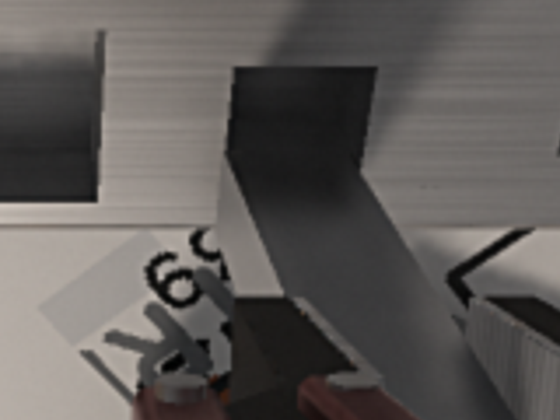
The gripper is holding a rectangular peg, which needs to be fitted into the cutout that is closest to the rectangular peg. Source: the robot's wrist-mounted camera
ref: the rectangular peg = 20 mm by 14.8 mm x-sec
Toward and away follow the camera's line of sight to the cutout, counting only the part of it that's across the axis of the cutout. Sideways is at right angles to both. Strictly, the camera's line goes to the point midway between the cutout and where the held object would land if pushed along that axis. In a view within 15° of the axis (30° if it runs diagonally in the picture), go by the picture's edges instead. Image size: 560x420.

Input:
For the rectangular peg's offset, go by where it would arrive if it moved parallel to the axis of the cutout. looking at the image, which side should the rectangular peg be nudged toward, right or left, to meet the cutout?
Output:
right
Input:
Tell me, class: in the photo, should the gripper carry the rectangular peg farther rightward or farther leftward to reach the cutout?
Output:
It should carry it farther rightward.
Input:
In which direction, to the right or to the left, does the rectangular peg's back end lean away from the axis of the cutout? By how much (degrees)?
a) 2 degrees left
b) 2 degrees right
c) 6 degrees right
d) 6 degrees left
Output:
b
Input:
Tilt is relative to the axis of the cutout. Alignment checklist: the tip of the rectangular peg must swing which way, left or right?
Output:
right
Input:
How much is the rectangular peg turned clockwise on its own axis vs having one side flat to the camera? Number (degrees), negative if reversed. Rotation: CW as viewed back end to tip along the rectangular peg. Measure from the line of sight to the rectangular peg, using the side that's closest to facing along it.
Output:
+29
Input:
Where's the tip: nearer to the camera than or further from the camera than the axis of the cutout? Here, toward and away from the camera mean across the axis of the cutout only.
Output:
Further
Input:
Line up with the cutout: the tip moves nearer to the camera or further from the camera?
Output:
Nearer
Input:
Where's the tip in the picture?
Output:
[279, 191]
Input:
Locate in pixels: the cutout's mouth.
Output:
[298, 119]
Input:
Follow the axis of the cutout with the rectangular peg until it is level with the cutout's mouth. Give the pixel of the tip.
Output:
[275, 183]
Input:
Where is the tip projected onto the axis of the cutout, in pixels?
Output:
[302, 127]
